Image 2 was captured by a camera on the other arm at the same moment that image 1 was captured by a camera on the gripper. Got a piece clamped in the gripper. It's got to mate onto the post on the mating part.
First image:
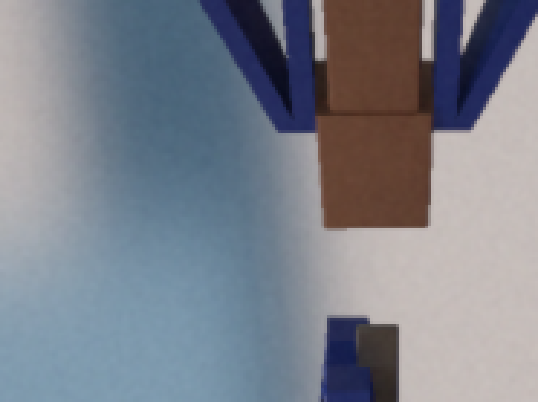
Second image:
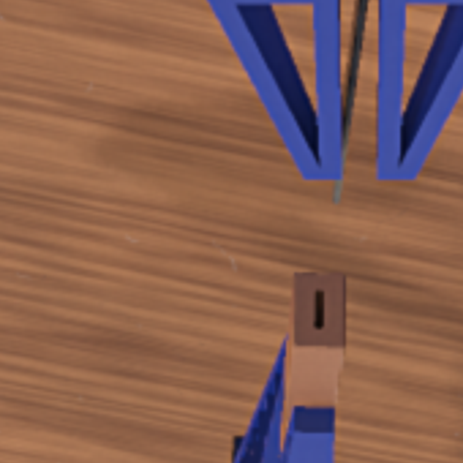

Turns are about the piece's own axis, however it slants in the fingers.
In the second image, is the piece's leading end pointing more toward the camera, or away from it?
Toward
